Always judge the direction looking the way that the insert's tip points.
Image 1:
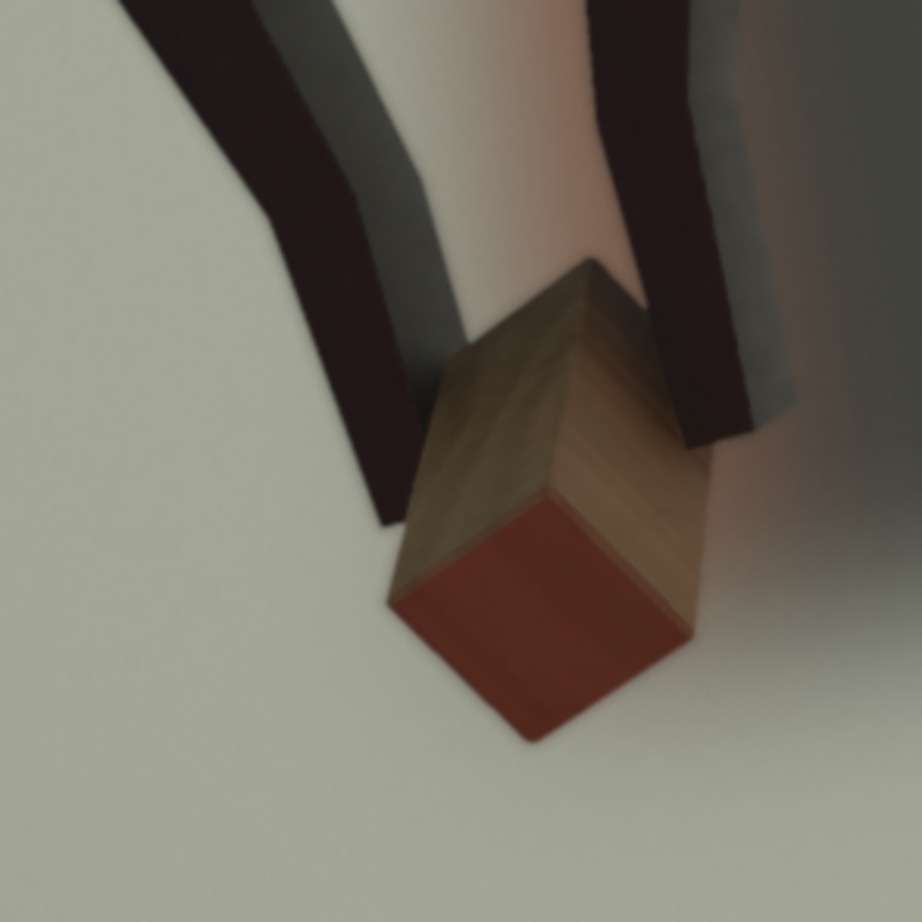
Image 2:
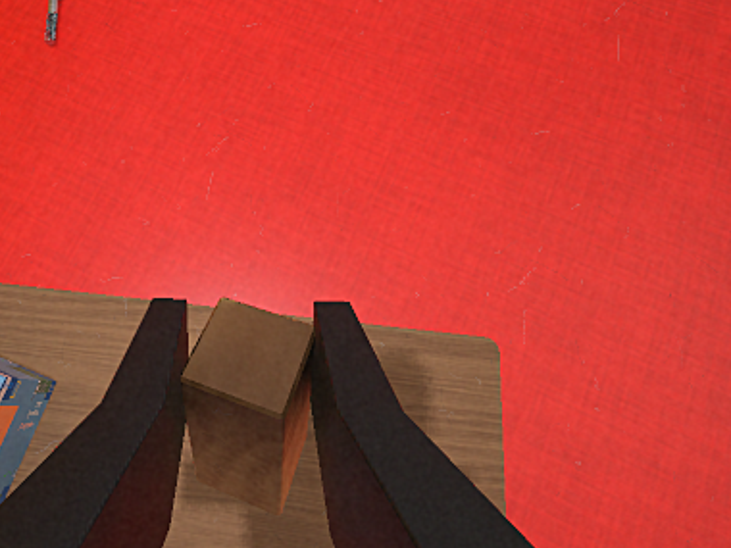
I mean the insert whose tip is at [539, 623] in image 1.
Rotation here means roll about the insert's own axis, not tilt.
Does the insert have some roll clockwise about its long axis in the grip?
yes
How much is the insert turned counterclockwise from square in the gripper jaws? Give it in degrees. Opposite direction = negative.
-20.9
